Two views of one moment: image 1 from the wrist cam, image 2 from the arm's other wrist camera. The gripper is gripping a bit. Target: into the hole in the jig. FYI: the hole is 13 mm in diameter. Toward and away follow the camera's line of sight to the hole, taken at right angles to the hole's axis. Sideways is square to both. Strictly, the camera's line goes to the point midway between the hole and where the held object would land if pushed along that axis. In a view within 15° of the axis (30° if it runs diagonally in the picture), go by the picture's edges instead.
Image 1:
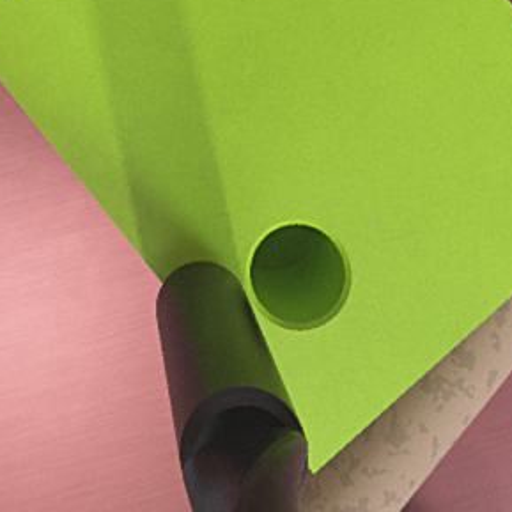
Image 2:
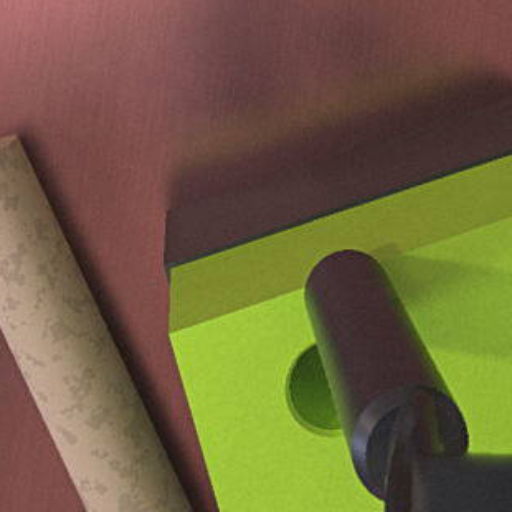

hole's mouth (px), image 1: (298, 275)
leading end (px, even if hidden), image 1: (201, 306)
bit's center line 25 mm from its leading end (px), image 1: (223, 384)
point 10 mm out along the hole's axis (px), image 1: (313, 300)
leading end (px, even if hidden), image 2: (345, 290)
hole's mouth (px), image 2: (334, 386)
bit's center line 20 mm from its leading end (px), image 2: (372, 353)
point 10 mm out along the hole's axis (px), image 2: (346, 423)
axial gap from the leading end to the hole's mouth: 0 mm
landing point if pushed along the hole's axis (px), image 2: (345, 289)
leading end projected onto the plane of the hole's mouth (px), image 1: (201, 305)
